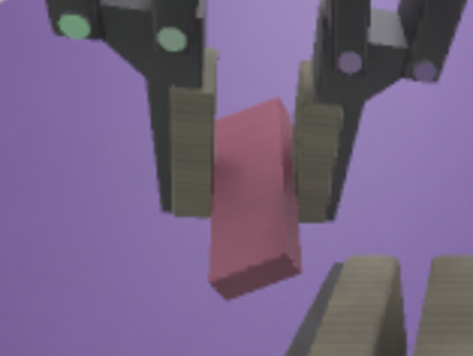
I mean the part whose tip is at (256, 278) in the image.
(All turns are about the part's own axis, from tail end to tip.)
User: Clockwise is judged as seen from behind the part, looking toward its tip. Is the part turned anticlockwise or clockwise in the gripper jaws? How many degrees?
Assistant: Clockwise, 32°
